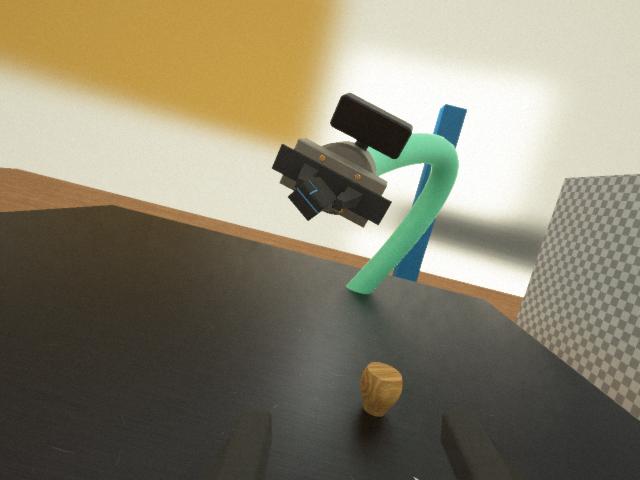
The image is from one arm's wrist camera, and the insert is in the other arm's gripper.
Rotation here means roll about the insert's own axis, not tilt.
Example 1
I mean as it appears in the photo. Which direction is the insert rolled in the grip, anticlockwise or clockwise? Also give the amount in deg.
clockwise, 22 deg
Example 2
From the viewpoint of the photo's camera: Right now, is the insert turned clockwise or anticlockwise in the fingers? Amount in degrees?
clockwise, 22 deg
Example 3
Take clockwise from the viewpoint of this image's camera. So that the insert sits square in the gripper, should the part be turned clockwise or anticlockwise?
anticlockwise
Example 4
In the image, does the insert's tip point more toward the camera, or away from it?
toward
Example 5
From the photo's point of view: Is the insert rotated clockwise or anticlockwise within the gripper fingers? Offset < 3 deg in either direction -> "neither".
clockwise
